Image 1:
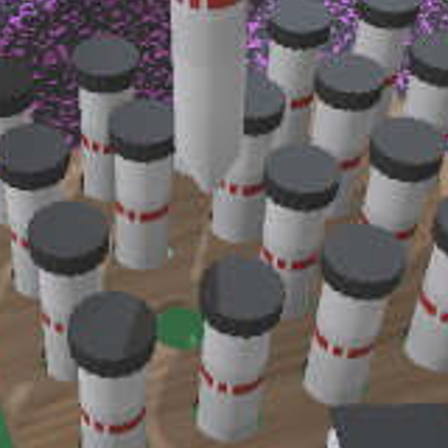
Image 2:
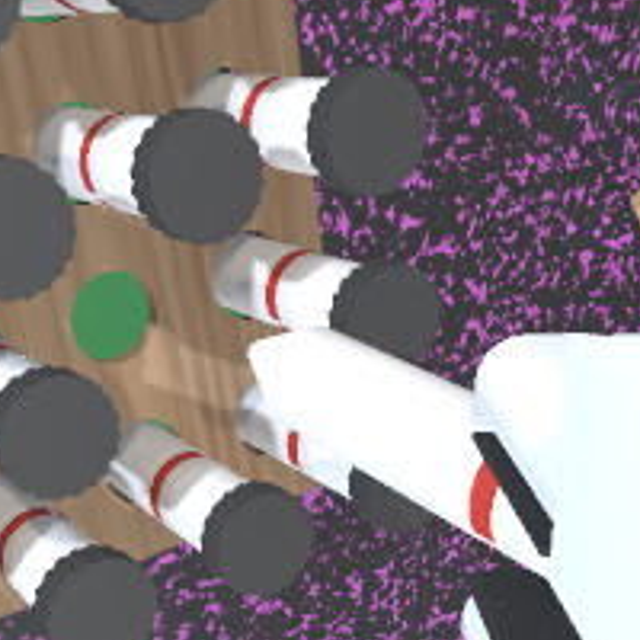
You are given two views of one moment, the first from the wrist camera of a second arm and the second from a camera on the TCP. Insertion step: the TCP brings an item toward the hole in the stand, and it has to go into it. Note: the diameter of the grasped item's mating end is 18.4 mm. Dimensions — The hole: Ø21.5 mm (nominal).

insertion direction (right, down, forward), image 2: [-0.51, -0.33, 0.80]
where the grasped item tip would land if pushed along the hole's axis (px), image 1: [199, 325]
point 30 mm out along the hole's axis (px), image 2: [174, 345]
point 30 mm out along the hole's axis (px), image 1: [185, 261]
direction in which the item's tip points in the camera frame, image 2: [-0.53, -0.38, 0.76]
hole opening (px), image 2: [114, 317]
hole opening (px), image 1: [182, 323]
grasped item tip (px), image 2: [258, 352]
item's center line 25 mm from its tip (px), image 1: [209, 122]
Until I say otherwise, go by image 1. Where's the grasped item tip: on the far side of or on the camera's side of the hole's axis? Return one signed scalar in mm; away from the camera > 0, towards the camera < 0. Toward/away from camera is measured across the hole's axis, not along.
-0.1
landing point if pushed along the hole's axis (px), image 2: [120, 293]
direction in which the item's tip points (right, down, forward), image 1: [0.04, 0.69, 0.72]
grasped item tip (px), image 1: [209, 187]
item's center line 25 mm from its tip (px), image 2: [338, 392]
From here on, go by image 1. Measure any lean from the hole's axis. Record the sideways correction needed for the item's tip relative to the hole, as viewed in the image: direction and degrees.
Left, 3°
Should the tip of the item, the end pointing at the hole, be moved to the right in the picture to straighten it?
No
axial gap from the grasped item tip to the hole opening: 61.7 mm
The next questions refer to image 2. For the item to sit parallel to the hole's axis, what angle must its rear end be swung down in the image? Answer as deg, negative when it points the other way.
-2
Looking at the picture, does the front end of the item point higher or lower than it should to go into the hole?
higher
